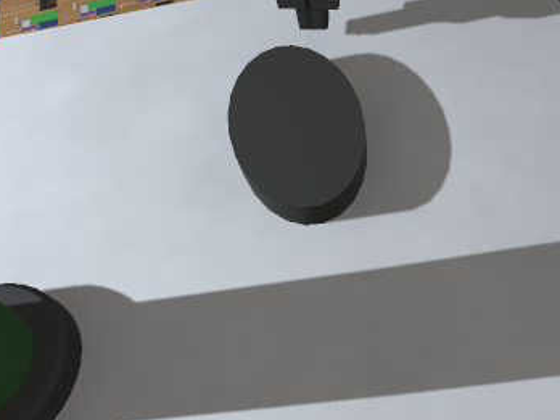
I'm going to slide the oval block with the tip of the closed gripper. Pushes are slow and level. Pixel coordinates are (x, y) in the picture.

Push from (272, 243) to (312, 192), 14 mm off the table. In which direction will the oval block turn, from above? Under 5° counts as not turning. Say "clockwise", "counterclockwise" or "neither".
counterclockwise
